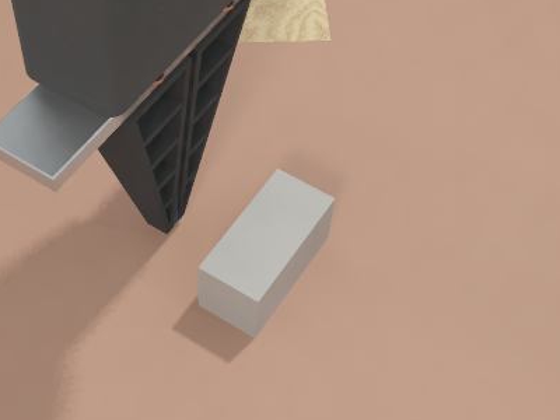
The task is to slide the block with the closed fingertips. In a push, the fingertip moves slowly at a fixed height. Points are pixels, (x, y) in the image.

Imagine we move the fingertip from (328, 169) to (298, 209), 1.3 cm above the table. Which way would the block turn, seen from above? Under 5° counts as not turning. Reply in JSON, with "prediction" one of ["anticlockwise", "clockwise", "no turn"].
{"prediction": "no turn"}
